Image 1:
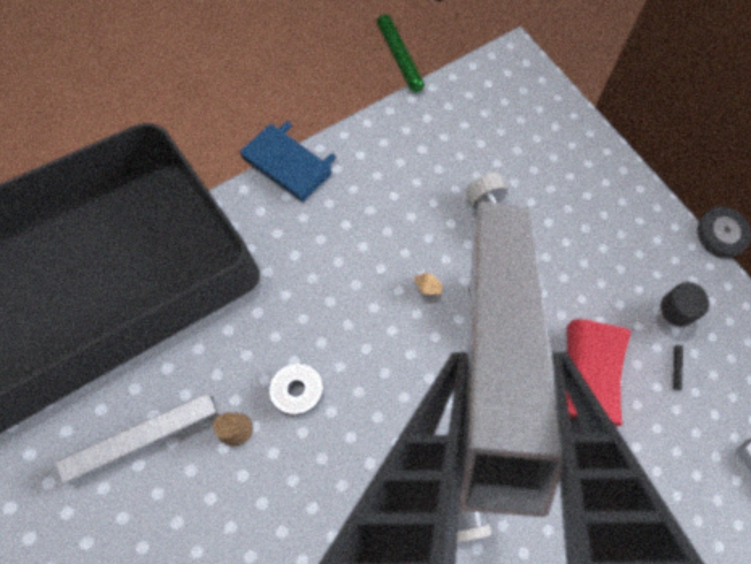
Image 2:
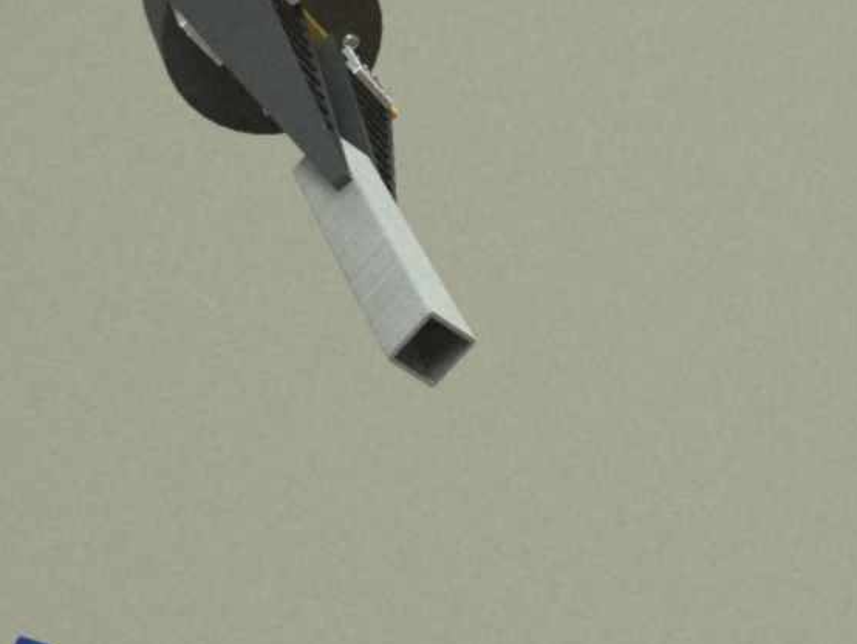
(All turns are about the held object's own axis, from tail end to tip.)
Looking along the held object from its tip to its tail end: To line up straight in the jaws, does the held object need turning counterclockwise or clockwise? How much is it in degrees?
9 degrees clockwise

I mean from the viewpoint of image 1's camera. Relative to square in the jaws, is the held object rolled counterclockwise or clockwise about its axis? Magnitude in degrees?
9 degrees clockwise

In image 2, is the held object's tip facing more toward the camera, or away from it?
toward

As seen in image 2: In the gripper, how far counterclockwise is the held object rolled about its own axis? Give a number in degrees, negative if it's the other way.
9
